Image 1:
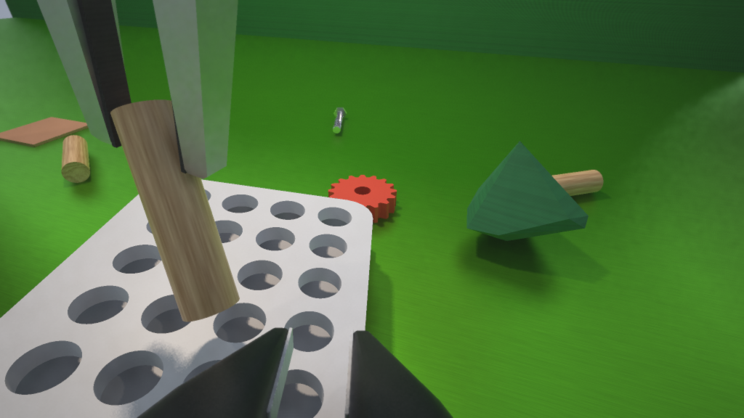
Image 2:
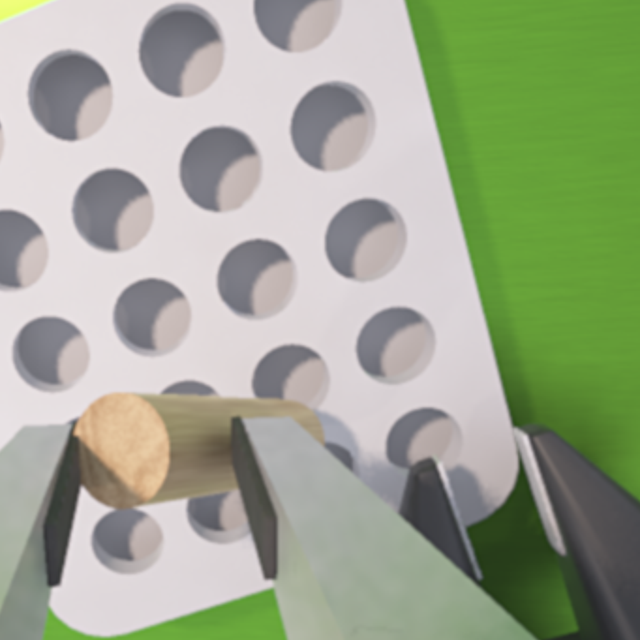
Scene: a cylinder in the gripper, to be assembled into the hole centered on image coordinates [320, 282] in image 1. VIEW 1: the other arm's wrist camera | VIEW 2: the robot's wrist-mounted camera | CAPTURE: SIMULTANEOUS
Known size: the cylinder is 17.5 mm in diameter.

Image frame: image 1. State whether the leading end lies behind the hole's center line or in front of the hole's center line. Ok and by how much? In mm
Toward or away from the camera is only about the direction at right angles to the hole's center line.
In front, 24 mm
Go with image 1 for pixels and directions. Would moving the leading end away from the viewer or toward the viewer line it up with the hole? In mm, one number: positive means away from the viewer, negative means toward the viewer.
24
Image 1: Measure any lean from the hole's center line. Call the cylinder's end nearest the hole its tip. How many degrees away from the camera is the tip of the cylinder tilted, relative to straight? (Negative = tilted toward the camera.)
-30.3°
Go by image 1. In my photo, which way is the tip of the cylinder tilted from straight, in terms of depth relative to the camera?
Toward the camera
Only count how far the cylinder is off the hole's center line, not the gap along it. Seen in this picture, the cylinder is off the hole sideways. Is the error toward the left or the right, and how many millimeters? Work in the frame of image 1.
Toward the left, 38 mm
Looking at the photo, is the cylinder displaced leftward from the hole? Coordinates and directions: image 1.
Yes
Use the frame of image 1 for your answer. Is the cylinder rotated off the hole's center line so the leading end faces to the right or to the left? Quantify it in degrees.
Right, 16.2 deg
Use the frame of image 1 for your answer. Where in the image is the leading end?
(211, 308)
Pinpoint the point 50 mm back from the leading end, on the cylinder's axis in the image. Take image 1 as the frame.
(160, 154)
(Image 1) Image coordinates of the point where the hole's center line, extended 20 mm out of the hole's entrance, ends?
(323, 244)
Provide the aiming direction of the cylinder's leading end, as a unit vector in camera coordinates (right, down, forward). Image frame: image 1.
[0.26, 0.96, 0.13]
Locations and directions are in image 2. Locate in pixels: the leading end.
(285, 440)
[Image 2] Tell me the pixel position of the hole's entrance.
(365, 240)
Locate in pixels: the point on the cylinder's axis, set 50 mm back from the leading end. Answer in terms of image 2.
(166, 447)
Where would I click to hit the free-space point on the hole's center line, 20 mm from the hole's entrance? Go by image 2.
(388, 248)
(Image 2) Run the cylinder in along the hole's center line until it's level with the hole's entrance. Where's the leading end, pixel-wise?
(277, 421)
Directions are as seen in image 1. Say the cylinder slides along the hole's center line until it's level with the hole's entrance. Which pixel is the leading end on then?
(215, 337)
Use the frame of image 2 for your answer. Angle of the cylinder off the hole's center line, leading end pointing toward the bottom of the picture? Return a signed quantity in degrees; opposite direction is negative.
13.7
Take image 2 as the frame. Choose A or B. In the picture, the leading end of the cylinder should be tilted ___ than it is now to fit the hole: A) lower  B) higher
B
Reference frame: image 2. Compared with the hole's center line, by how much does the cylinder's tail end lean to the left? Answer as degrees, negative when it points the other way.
30.4
